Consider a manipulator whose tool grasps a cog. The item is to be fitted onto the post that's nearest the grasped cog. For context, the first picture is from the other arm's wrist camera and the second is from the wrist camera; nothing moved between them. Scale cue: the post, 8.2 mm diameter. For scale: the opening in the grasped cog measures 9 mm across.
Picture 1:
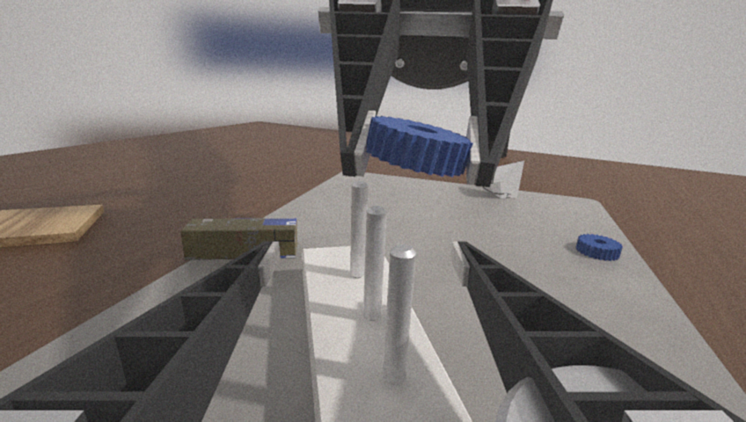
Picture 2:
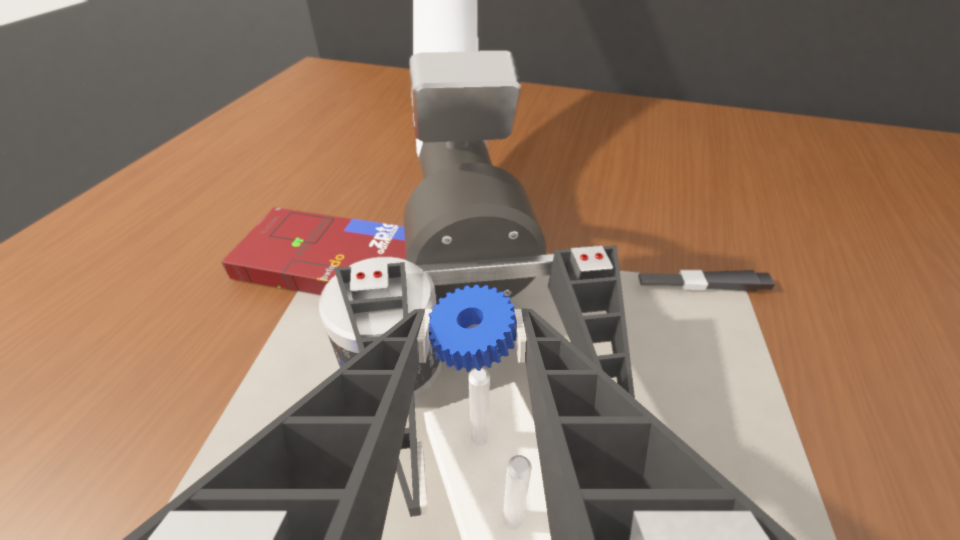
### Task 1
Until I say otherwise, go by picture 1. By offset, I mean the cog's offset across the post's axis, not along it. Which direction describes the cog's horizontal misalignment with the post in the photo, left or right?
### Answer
Right

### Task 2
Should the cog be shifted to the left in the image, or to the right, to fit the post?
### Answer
It should be shifted to the left.

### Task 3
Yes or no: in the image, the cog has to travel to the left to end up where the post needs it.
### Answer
Yes

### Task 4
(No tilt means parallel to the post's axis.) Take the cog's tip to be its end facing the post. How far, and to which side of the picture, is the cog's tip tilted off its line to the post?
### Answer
10° to the left

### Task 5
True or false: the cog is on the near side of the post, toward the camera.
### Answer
False

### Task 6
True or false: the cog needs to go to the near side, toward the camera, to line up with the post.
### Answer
True
